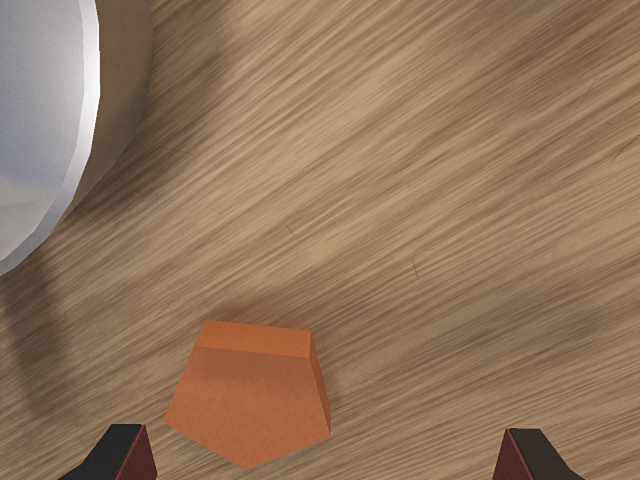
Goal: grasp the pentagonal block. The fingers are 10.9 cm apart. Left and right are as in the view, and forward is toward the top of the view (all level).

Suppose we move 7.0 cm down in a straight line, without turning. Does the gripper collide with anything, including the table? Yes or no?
Yes
